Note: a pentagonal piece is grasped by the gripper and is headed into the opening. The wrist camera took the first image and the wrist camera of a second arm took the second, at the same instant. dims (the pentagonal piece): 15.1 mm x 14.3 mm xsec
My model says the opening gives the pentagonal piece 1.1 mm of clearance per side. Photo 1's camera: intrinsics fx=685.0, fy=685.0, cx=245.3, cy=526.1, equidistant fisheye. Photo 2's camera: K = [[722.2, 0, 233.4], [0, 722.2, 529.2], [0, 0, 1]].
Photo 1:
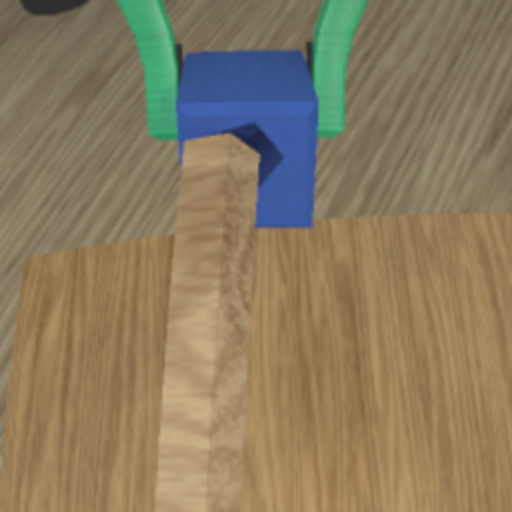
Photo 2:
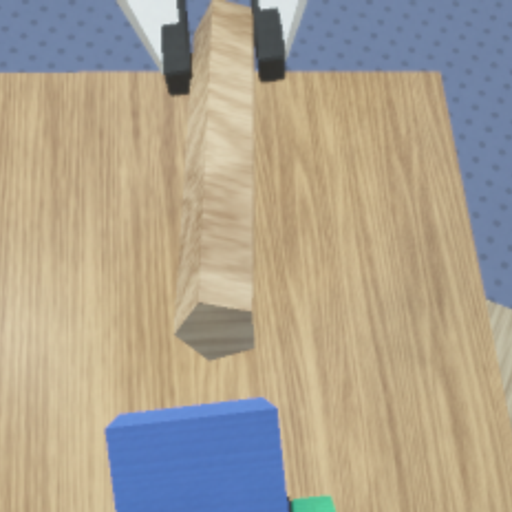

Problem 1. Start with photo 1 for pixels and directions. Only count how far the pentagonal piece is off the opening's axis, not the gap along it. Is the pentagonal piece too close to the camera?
Yes.

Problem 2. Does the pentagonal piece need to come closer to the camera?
No.

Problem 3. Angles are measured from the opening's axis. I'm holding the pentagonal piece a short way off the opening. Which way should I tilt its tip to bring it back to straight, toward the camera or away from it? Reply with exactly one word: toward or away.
away

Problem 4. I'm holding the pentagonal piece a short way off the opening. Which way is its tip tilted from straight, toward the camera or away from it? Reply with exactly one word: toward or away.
toward

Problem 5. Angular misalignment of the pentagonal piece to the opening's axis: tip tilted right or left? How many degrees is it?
4° right

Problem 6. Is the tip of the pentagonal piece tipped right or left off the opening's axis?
Right

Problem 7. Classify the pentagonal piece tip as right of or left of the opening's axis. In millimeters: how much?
5 mm left

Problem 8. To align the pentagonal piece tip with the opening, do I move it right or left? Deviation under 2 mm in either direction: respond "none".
Right
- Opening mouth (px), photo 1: (241,159)
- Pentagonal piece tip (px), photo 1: (219,153)
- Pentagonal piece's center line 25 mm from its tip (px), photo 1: (210,265)
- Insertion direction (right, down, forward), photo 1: [-0.02, -0.83, 0.56]
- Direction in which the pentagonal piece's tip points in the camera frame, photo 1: [0.05, -1.00, 0.01]
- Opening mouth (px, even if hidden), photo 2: (204,408)
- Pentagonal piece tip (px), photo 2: (217,332)
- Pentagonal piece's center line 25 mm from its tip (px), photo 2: (220,233)
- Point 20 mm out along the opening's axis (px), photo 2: (191,300)
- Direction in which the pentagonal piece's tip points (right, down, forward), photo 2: [-0.01, 0.89, -0.46]
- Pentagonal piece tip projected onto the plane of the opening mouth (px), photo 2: (225,402)
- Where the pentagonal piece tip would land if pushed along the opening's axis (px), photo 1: (219,130)

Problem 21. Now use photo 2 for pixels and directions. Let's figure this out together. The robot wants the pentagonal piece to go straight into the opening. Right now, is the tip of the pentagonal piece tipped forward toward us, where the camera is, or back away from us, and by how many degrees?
Forward toward us, 33 degrees.

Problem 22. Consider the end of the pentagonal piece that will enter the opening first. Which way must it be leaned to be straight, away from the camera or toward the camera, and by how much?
Away from the camera, 33°
